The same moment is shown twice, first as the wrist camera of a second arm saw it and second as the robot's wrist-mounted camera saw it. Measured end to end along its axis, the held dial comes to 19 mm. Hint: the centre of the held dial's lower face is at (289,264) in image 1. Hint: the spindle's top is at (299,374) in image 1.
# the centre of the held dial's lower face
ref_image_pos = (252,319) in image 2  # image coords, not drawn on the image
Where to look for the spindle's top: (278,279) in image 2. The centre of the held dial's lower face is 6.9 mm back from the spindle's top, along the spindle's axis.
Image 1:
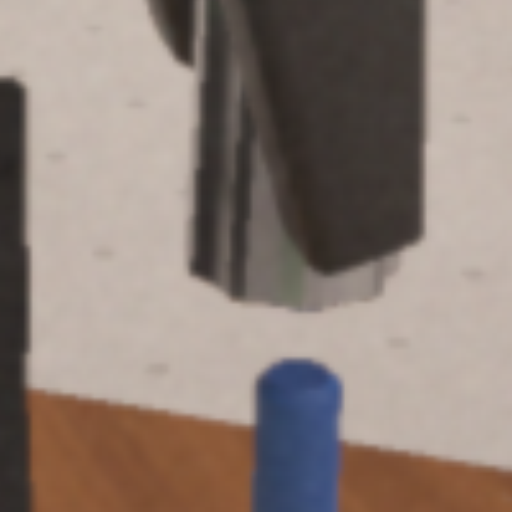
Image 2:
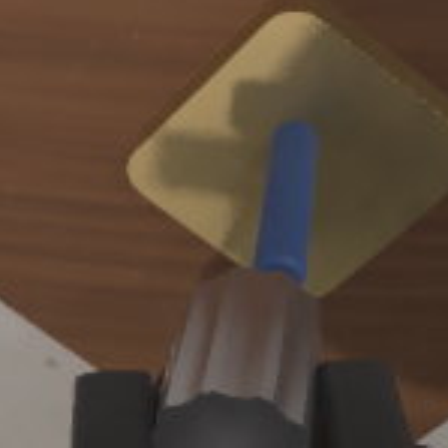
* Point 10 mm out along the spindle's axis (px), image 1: (303,234)
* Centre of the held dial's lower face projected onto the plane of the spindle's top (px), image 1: (286,359)
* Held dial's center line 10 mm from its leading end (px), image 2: (240,383)
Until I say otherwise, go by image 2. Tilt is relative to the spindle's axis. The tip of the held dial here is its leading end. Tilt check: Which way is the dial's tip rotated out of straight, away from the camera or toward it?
The tip is rotated 3° away from the camera.
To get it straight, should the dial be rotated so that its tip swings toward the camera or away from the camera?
Toward the camera
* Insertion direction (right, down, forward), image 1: [0.00, 0.94, 0.35]
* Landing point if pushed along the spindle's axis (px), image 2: (259,277)
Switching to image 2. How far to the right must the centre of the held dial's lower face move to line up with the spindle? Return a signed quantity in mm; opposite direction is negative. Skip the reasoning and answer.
2.0
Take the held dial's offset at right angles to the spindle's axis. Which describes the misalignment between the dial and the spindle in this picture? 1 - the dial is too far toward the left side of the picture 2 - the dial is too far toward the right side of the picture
1
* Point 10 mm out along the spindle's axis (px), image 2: (270,341)
